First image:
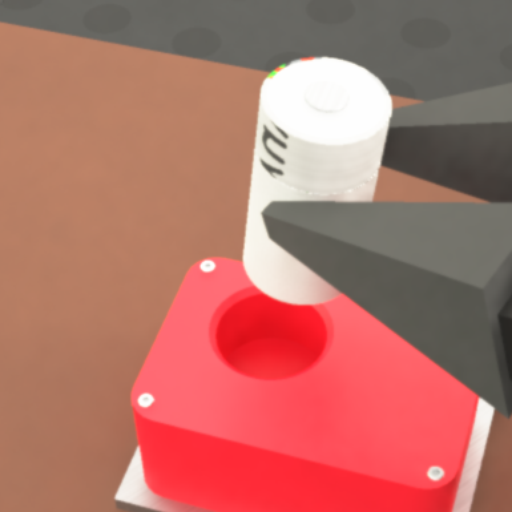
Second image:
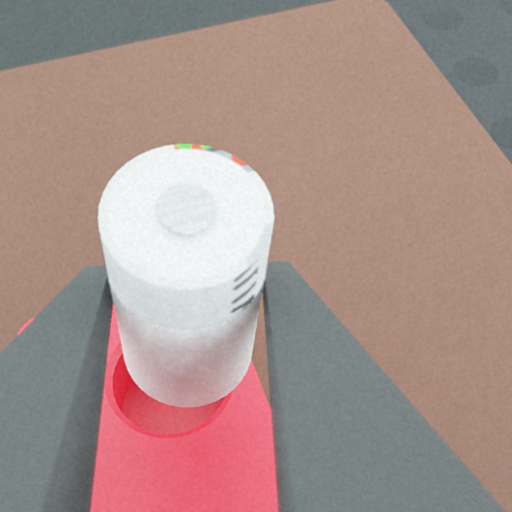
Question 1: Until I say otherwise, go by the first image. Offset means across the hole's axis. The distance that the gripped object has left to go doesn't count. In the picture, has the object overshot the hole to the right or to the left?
It has overshot to the right.
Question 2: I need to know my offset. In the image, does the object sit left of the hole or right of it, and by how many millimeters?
Right of it, 9 mm
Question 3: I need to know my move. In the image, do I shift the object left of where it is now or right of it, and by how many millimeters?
Left of it, 9 mm
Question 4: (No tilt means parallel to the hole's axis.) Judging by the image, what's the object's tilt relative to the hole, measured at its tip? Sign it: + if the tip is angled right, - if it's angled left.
-6°
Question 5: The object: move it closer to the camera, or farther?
Closer
